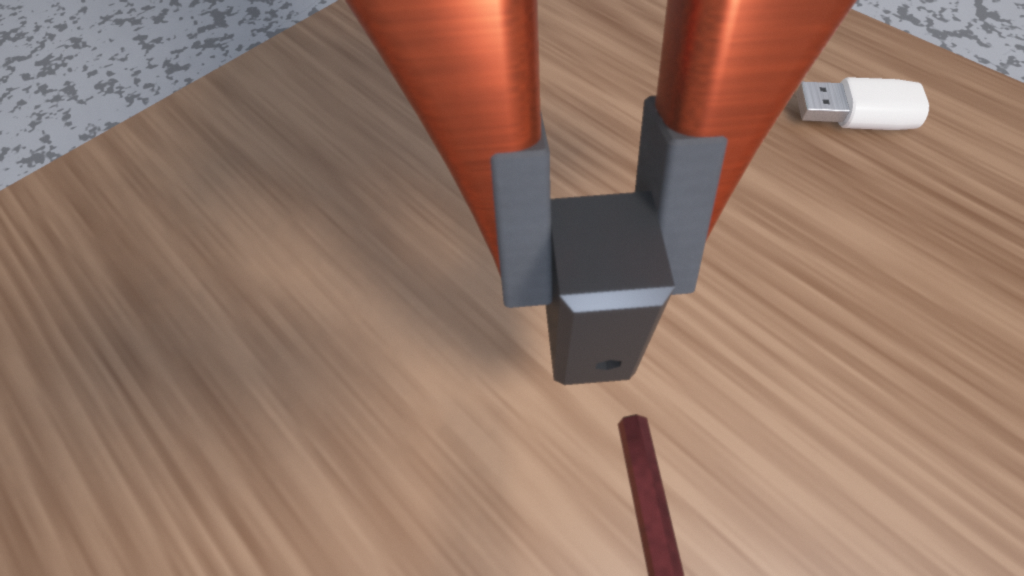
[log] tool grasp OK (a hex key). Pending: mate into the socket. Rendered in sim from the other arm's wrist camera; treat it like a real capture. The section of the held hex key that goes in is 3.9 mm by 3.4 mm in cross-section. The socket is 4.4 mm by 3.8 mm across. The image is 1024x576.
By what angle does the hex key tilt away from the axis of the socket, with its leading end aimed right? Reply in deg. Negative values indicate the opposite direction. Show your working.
Leading end at (631,419)
10 mm back along its center line: (649,498)
If it were straight, that would be at (646,501)
The difference has a component of 3.2 px right
At about 8.45 px/mm, that's 3.2 / 8.45 = 0.4 mm
Its tail end leans asin(0.4 / 10) = 2° that way, so its leading end points left
Final answer: -2
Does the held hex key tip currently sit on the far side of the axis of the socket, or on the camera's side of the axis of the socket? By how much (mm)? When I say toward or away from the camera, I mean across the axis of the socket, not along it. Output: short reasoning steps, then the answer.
Leading end at (631,419), socket at (608,365)
Gap along the axis ≈ 10.2 mm
Pushed straight in, it lands at (619,346)
Its miss has a component of 16.4 px towards the camera
Scale that way ≈ 2.46 px/mm
Offset = 16.4 / 2.46 = 6.7 mm
Final answer: 6.7 mm to the camera's side
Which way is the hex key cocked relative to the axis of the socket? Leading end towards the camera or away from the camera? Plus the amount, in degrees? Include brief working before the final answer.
Leading end at (631,419)
10 mm back along its center line: (649,498)
If it were straight, that would be at (646,501)
The difference has a component of 1.2 px towards the camera
At about 1.03 px/mm, that's 1.2 / 1.03 = 1.2 mm
Its tail end leans asin(1.2 / 10) = 7° that way, so its leading end points away from the camera
Final answer: 7° away
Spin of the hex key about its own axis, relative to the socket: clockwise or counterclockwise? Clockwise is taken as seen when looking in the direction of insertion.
Clockwise
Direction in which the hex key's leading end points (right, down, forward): [-0.09, -0.80, 0.59]
